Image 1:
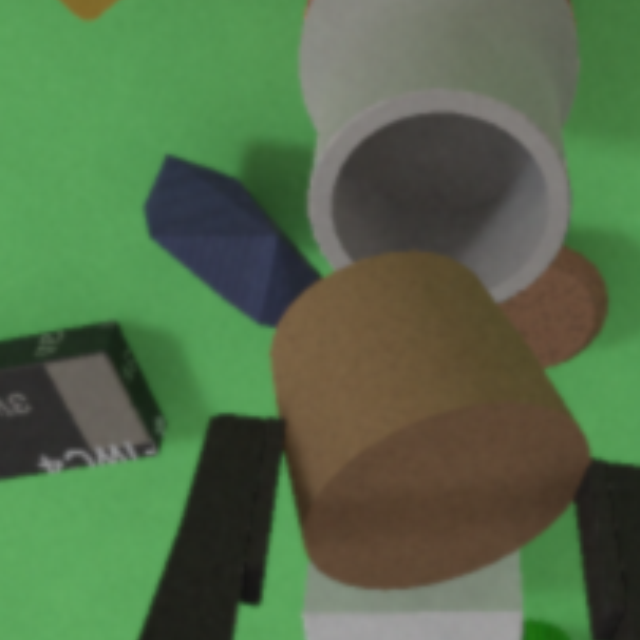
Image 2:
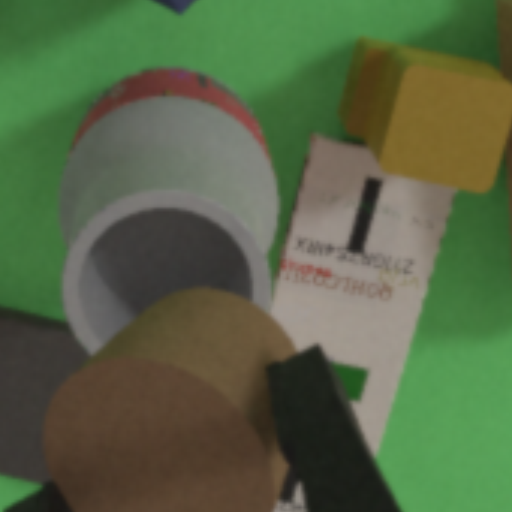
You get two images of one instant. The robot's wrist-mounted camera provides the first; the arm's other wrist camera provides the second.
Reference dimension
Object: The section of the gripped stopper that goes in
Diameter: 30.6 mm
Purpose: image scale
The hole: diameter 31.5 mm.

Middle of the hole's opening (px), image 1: (440, 211)
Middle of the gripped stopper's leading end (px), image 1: (382, 337)
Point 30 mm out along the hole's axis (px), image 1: (441, 339)
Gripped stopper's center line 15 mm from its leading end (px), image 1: (420, 431)
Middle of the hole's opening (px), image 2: (165, 290)
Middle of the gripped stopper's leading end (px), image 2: (216, 371)
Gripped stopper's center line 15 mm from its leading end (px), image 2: (181, 425)
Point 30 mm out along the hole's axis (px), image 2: (163, 366)
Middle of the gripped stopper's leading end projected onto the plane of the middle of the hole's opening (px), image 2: (209, 281)
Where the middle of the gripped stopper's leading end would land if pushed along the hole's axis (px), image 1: (390, 188)

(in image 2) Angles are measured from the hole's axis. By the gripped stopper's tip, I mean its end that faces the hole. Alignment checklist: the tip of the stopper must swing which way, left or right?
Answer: left

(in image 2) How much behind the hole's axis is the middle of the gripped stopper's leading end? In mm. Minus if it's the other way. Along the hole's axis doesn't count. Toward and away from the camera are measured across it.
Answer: -1.5

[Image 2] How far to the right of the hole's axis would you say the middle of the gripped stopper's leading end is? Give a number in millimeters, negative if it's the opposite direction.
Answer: 8.0

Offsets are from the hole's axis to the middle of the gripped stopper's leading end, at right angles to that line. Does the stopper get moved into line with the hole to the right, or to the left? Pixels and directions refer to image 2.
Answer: left

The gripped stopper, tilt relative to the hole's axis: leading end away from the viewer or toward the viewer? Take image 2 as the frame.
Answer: Toward

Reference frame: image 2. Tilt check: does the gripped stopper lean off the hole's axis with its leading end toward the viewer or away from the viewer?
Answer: Toward

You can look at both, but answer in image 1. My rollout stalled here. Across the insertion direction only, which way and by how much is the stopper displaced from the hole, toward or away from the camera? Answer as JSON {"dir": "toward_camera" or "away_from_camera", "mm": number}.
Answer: {"dir": "toward_camera", "mm": 3.7}

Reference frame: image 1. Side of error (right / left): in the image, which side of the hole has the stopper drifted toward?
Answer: Left
